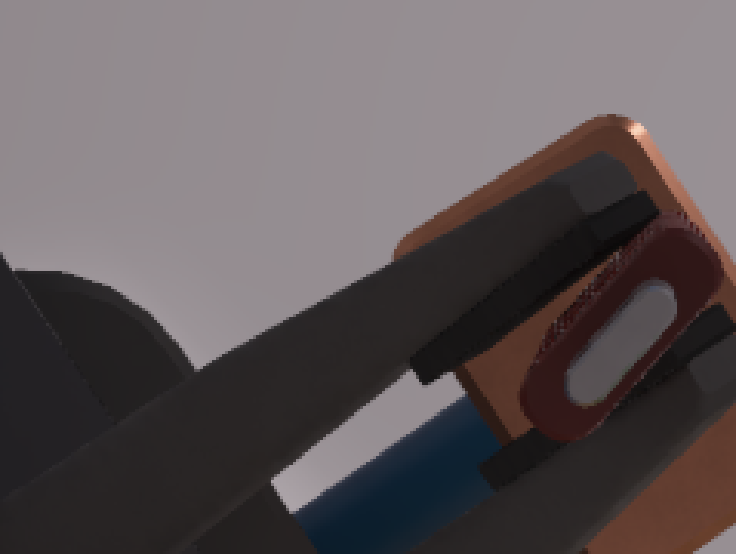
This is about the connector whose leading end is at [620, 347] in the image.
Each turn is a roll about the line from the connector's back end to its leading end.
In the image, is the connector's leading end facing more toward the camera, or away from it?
toward

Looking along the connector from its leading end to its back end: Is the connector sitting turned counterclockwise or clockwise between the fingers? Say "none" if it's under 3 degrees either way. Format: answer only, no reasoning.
counterclockwise

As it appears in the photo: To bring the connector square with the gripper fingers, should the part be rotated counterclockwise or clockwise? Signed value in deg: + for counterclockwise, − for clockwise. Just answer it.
-15

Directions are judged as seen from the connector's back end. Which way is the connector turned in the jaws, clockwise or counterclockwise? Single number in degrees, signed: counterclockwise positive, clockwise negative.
-15
